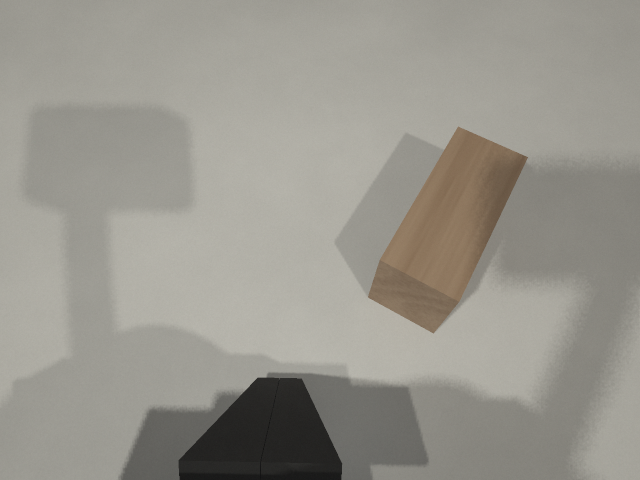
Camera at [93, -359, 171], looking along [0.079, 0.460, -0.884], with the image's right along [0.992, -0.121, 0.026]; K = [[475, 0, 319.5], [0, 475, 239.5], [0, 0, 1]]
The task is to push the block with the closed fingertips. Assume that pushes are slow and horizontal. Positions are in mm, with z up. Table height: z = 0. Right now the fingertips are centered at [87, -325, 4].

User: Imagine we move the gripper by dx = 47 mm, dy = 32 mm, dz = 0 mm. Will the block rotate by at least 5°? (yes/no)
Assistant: no
